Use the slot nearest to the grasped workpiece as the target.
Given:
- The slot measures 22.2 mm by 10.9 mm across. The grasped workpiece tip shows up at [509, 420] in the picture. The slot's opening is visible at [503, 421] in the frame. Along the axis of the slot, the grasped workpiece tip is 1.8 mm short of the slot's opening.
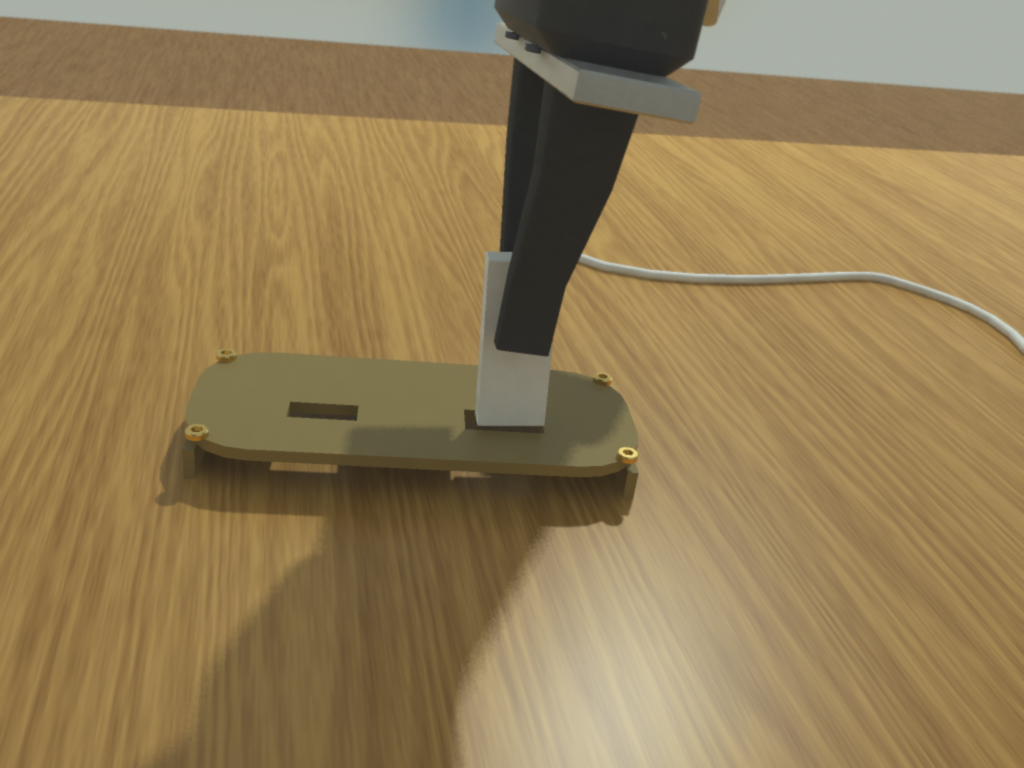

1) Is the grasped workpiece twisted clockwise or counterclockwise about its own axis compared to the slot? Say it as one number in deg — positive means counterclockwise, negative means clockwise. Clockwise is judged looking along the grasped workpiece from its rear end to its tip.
3

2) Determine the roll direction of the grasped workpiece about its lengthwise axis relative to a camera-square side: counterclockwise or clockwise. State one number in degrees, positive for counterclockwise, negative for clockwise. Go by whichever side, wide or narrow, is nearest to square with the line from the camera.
9

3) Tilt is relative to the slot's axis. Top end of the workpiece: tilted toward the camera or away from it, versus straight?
Away

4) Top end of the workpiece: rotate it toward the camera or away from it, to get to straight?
Toward

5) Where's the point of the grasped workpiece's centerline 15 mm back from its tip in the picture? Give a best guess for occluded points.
[513, 371]

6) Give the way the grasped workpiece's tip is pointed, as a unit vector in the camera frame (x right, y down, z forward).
[-0.07, 0.90, 0.44]

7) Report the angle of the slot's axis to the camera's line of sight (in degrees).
59

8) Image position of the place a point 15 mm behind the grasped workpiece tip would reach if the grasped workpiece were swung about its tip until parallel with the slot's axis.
[515, 373]

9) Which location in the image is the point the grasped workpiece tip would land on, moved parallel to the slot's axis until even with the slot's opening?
[508, 425]
